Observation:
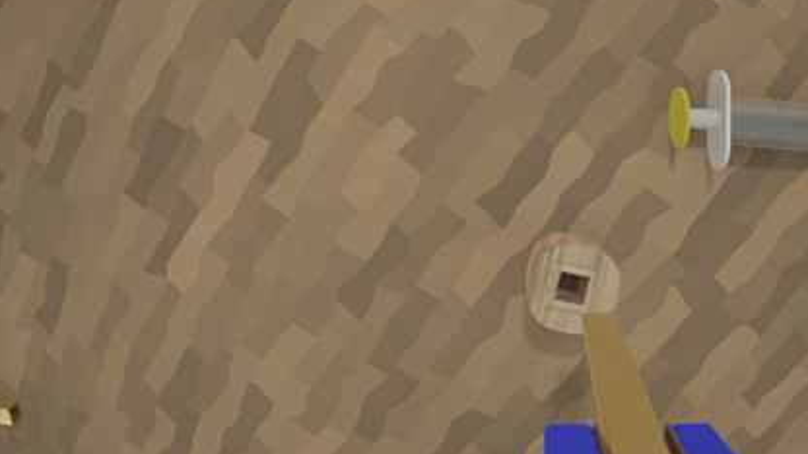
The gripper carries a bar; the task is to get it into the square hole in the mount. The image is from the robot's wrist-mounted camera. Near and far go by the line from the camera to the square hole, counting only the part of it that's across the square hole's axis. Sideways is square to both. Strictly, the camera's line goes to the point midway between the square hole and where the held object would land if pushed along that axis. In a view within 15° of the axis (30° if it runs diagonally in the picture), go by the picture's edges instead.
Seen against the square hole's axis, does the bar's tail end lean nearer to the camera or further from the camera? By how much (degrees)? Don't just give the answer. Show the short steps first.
If it were straight, the bar would be seen about 22° from end-on
It's seen about 17° from end-on
Its tail end leans 22 - 17 = 5° nearer to the camera, so its tip points further from the camera
Answer: Nearer, 5°
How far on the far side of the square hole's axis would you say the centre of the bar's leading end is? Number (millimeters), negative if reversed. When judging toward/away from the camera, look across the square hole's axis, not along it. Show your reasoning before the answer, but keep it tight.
Tip at (599, 328), square hole at (572, 288)
Gap along the axis ≈ 25.3 mm
Pushed straight in, it lands at (587, 304)
Its miss has a component of 20.8 px further from the camera
Scale that way ≈ 2.78 px/mm
Offset = 20.8 / 2.78 = 7.5 mm
Answer: +7.5
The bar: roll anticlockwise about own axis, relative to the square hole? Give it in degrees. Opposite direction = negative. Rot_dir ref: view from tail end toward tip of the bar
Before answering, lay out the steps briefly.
Across its tip, its midline runs from (583, 330) to (615, 326)
Matched to the square hole, that would run from (583, 325) to (615, 332)
So it's rolled about 20° anticlockwise
Answer: +20
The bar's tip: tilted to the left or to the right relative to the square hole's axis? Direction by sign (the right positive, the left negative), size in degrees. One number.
+3
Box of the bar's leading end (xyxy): [581, 311, 617, 346]
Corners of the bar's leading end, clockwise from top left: (581, 315), (614, 311), (617, 342), (585, 346)
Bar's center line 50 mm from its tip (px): (617, 390)
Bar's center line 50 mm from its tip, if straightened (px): (633, 401)
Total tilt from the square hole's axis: 6°
